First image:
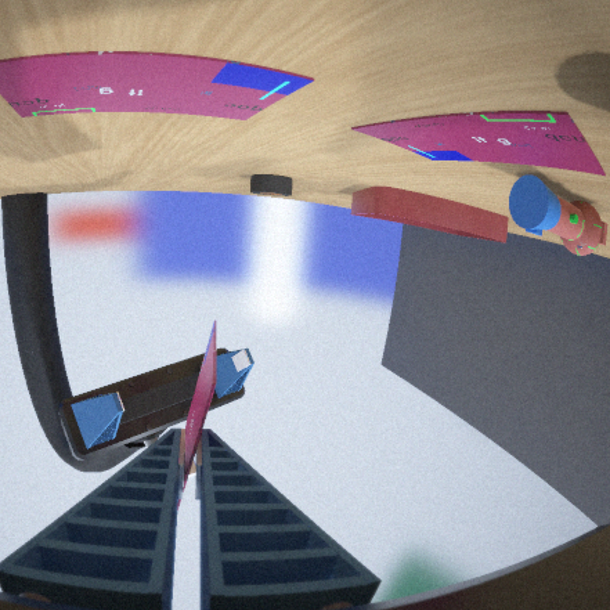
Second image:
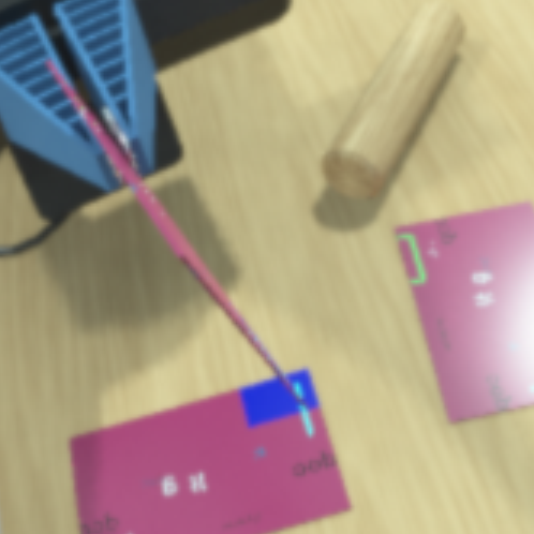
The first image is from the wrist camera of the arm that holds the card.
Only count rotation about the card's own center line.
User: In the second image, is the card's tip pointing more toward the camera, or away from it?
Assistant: toward
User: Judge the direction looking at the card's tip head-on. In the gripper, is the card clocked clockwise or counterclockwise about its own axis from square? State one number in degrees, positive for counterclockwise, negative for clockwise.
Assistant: 12.4
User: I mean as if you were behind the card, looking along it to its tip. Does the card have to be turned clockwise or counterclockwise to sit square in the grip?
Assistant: counterclockwise
